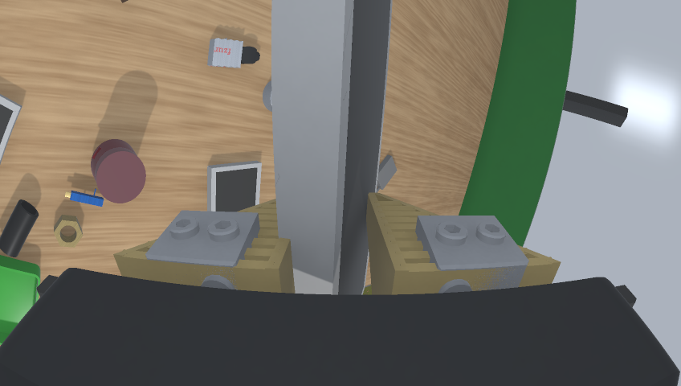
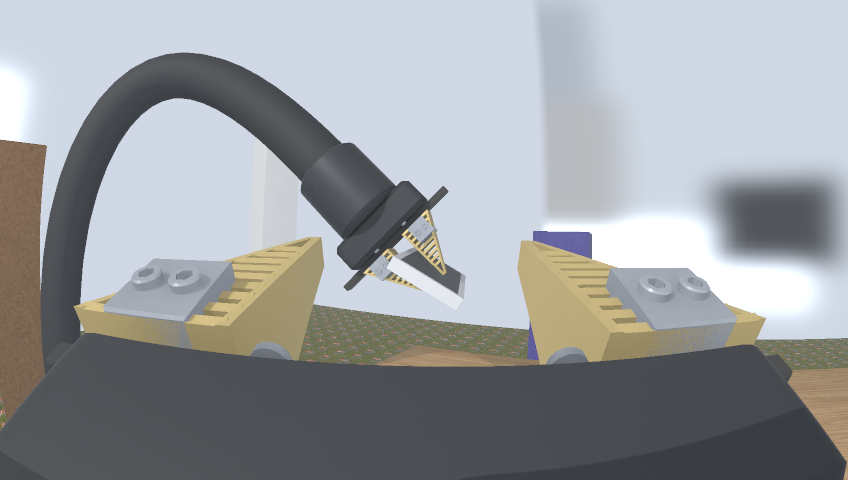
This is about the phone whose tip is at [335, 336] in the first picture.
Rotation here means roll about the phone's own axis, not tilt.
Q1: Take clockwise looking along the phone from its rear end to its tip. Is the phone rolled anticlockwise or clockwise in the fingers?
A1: clockwise
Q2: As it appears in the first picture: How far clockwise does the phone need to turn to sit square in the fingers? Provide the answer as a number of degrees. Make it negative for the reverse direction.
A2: -14
